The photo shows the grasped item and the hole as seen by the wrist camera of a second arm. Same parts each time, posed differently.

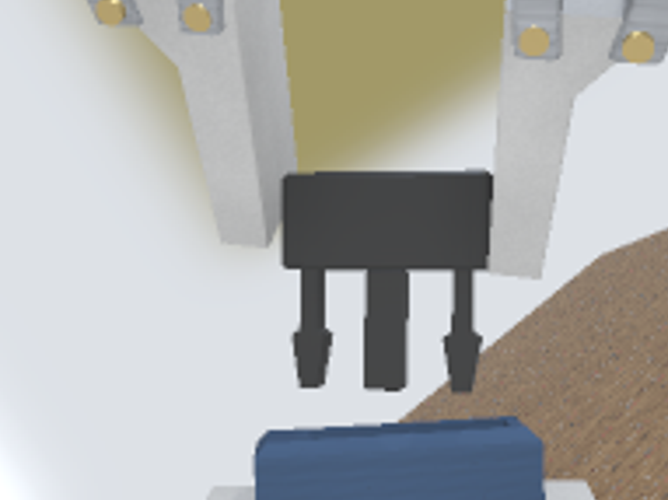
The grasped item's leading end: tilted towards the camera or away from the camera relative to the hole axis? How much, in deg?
2° towards

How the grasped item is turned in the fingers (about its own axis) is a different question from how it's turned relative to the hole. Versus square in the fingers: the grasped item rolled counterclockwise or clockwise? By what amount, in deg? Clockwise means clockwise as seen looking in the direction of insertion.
1° clockwise

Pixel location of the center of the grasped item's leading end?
[386, 388]

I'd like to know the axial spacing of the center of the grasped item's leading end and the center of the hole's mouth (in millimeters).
7.6

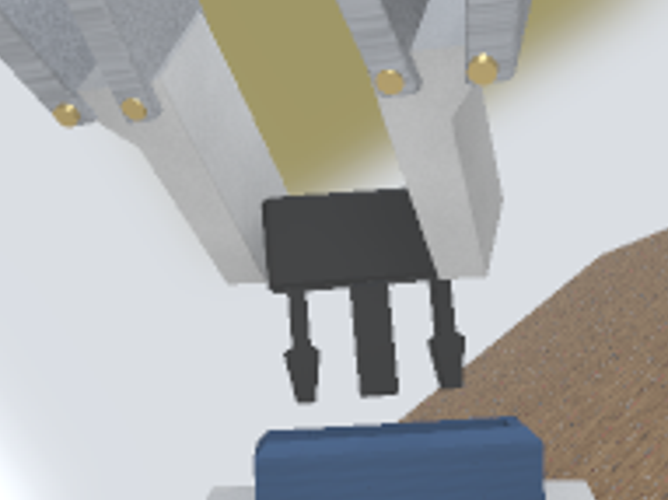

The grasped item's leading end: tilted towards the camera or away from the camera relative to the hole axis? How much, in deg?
9° towards

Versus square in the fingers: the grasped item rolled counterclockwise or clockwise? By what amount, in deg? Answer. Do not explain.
28° counterclockwise

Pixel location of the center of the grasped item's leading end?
[379, 396]

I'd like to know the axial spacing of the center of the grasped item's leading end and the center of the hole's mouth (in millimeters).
4.7

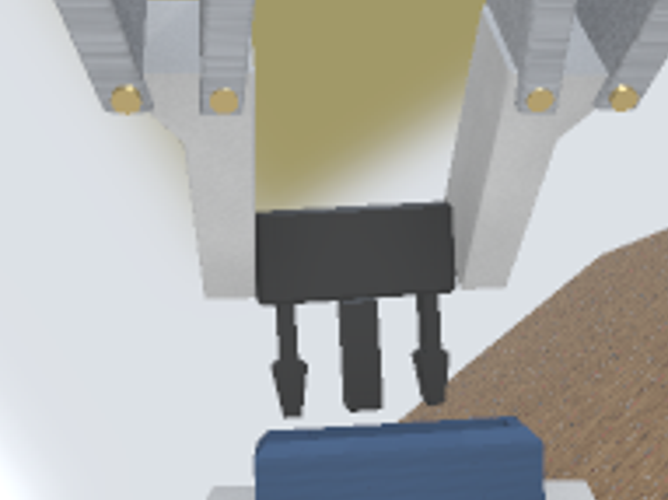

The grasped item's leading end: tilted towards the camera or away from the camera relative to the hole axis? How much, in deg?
1° away

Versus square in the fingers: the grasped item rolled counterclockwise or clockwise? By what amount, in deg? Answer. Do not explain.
0°

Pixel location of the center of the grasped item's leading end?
[363, 408]

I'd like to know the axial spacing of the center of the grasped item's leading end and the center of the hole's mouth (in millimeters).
1.6
